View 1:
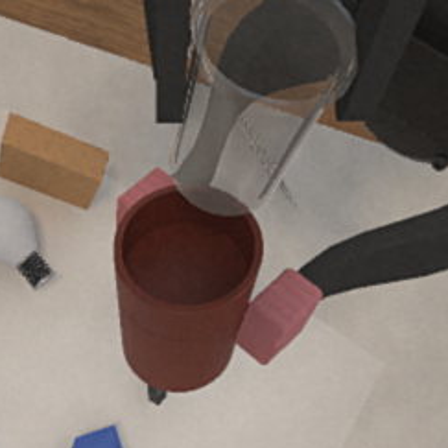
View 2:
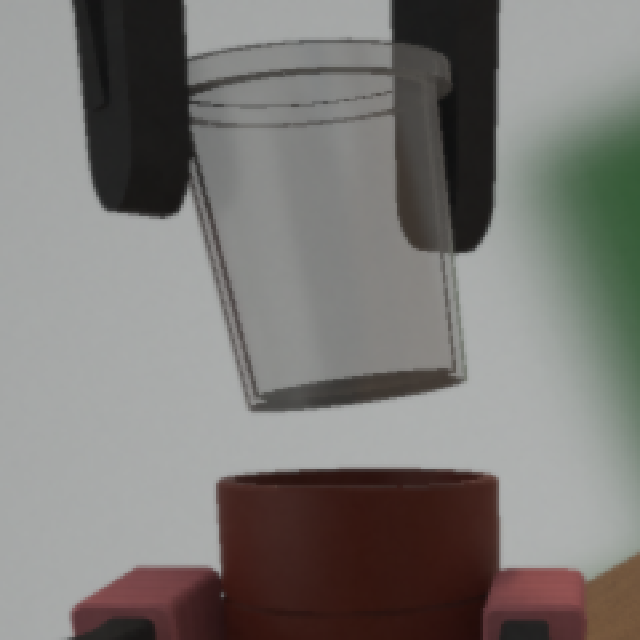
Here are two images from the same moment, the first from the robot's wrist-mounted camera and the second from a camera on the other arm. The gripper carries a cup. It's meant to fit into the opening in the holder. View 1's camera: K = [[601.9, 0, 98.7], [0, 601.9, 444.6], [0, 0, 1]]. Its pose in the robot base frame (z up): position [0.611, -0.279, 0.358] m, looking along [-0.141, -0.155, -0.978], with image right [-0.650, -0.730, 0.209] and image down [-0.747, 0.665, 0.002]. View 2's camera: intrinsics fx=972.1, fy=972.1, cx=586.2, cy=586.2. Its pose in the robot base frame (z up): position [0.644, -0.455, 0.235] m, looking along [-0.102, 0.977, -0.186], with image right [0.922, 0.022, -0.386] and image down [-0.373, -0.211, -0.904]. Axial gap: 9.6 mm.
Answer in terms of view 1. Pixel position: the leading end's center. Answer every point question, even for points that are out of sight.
(223, 168)
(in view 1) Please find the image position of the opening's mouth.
(187, 245)
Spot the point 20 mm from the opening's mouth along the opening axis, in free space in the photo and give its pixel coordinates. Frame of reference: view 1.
(194, 181)
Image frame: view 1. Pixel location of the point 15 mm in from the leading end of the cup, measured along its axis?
(247, 108)
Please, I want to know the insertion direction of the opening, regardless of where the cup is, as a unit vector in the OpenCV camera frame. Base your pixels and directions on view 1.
[0.08, 0.27, 0.96]
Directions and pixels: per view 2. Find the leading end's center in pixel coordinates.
(359, 392)
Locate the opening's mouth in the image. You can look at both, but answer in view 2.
(361, 476)
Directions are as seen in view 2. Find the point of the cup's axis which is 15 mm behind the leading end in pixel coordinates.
(331, 239)
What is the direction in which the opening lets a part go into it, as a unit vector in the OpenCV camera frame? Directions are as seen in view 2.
[0.00, 0.98, 0.19]
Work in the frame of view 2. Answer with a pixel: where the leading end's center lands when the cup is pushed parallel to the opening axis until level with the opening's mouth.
(362, 486)
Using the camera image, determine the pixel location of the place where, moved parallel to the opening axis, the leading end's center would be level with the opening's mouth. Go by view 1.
(218, 199)
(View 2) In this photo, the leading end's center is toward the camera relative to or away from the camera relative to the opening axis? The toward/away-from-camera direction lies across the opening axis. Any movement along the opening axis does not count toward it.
toward
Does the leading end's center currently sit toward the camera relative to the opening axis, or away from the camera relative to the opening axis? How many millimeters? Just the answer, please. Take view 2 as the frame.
toward, 13.2 mm
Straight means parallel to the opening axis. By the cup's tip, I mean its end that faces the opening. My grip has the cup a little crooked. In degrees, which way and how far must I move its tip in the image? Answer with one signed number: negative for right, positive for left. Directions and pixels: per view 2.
8.1°
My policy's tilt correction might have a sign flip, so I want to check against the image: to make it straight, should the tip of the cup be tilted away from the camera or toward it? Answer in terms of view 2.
The tip should be tilted toward the camera.
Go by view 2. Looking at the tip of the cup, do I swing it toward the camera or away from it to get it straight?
Toward
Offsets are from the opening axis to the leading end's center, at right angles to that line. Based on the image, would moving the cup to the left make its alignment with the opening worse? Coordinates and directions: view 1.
No
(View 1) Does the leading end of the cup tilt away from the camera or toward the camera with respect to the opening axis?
toward
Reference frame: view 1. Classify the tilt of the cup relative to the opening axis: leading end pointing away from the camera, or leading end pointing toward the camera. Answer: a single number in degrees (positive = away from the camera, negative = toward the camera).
-1.8
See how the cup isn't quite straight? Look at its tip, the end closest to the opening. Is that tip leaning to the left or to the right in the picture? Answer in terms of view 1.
Left
